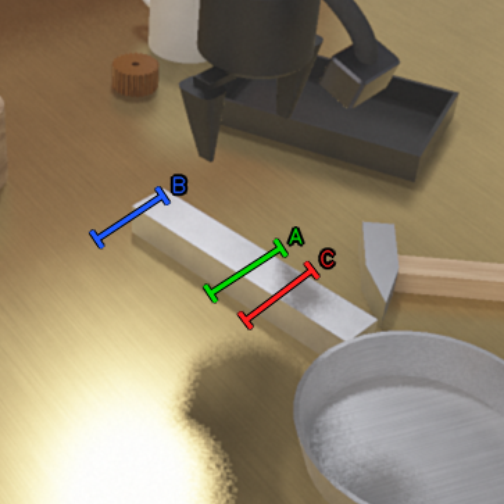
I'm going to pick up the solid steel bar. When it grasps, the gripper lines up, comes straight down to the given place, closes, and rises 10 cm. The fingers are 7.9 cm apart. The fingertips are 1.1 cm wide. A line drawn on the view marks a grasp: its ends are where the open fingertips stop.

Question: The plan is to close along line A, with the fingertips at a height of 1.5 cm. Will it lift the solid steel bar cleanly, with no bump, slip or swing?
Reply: Yes
